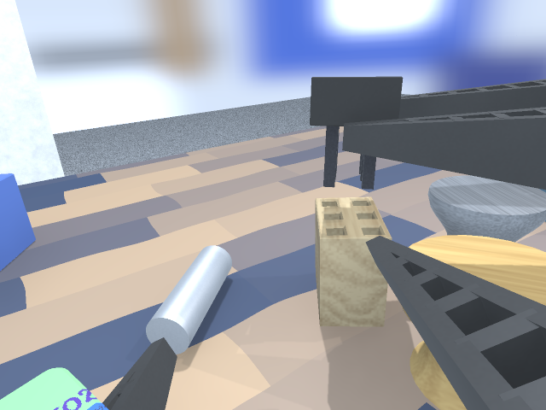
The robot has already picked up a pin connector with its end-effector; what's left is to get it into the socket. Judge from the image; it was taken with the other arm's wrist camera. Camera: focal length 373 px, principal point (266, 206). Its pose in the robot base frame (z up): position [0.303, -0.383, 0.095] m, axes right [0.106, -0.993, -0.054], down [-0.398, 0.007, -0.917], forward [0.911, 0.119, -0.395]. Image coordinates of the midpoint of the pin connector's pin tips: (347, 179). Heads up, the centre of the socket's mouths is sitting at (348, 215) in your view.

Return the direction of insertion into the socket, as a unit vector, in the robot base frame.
[0.00, 0.00, -1.00]

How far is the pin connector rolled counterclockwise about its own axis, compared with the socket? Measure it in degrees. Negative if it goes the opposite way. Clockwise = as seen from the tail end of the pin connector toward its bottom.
-7

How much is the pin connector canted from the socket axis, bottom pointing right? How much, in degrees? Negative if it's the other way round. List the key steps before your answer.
Bottom at (347, 179)
30 mm back along its center line: (354, 89)
If it were straight, that would be at (350, 90)
The difference has a component of 3.3 px right
At about 3.16 px/mm, that's 3.3 / 3.16 = 1.0 mm
Its tail end leans asin(1.0 / 30) = 2° that way, so its bottom points left
So: -2

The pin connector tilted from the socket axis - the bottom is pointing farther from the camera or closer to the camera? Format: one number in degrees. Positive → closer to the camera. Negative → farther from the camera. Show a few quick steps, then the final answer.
If it were straight, the pin connector would be seen about 71° from end-on
It's seen about 78° from end-on
Its tail end leans 78 - 71 = 7° farther from the camera, so its bottom points closer to the camera
So: 7

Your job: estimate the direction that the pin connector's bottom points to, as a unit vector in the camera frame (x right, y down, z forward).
[-0.01, 0.96, 0.28]

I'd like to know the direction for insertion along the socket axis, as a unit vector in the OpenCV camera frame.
[0.05, 0.92, 0.39]

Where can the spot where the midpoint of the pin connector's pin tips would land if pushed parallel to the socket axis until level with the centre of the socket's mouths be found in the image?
(346, 215)
